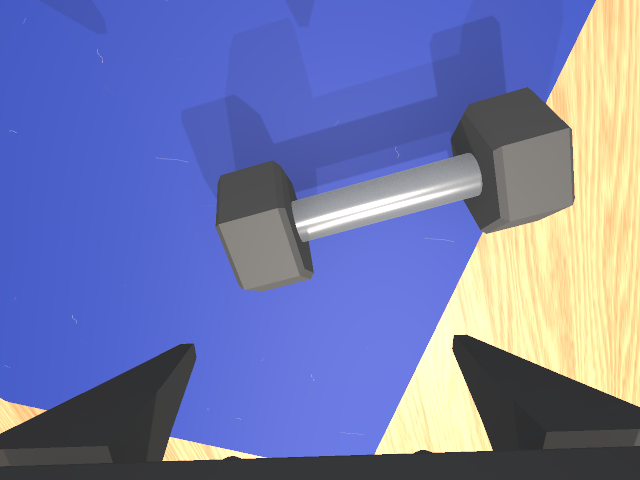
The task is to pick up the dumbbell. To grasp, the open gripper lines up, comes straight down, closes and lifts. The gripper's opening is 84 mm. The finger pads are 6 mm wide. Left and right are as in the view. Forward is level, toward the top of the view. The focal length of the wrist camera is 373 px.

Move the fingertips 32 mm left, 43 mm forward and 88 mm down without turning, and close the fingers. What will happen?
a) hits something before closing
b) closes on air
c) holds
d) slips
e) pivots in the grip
b
